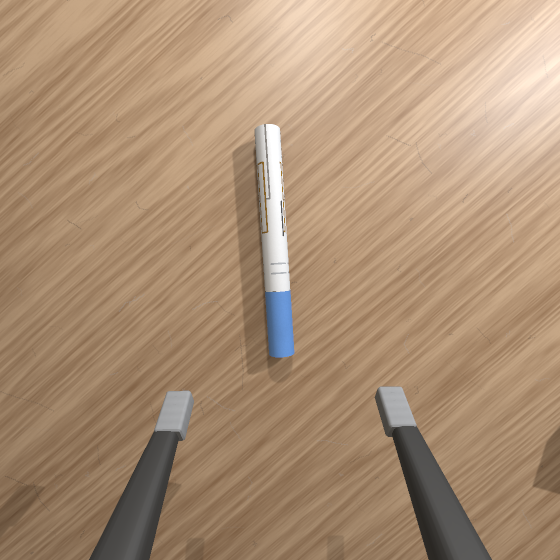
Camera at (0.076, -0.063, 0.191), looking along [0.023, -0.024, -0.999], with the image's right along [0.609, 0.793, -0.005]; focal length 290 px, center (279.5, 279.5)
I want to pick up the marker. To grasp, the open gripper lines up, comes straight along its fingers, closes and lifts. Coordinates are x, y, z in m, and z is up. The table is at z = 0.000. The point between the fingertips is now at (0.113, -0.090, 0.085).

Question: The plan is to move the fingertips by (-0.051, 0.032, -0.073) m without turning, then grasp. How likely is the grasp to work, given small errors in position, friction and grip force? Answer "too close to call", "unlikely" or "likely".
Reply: too close to call

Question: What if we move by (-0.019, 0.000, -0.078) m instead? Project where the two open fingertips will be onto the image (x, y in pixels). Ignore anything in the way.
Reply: (211, 319) and (317, 317)

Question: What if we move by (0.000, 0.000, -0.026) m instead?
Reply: (210, 371) and (357, 368)

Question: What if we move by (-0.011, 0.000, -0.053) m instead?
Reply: (209, 338) and (332, 335)

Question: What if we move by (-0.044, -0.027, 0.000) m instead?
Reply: (63, 347) and (246, 343)
